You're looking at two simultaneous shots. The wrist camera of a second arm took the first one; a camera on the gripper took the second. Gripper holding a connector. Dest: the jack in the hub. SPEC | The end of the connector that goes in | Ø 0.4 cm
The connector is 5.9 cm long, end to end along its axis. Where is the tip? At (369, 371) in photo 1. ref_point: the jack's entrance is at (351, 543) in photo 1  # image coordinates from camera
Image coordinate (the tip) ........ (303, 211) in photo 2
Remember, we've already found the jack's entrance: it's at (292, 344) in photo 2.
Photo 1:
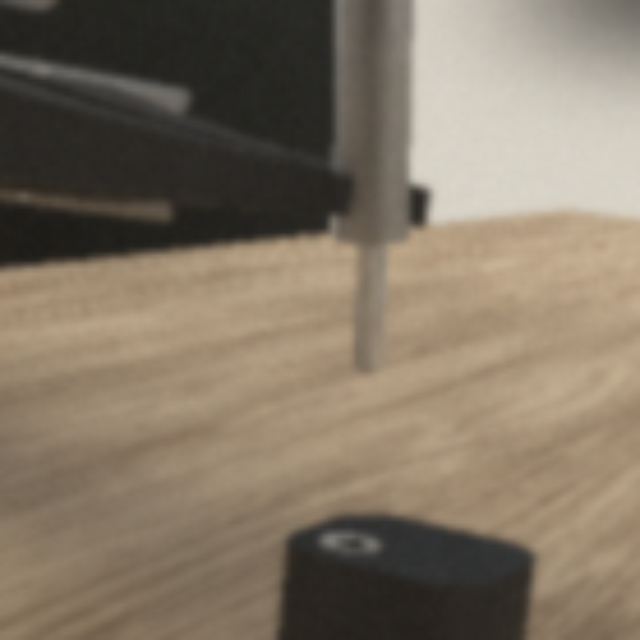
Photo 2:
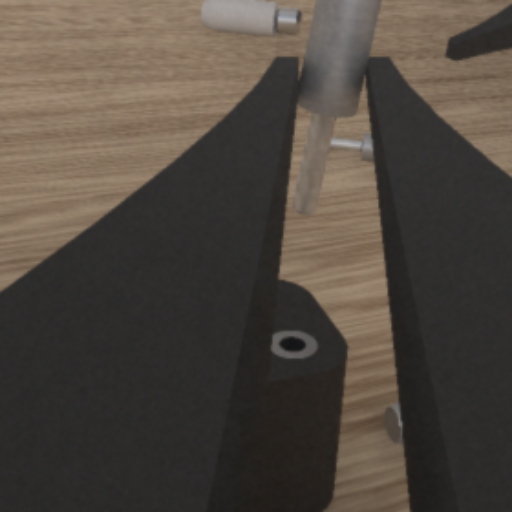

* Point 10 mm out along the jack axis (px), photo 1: (358, 472)
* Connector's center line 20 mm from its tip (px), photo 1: (371, 223)
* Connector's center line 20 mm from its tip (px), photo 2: (328, 94)
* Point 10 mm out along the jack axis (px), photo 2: (297, 290)
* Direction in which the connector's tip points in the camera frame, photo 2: [-0.20, 0.95, 0.22]
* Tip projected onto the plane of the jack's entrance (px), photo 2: (292, 344)
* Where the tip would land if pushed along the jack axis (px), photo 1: (351, 543)
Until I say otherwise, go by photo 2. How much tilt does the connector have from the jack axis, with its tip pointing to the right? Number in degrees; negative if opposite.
-7
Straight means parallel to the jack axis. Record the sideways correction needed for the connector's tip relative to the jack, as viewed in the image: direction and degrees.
Right, 7°
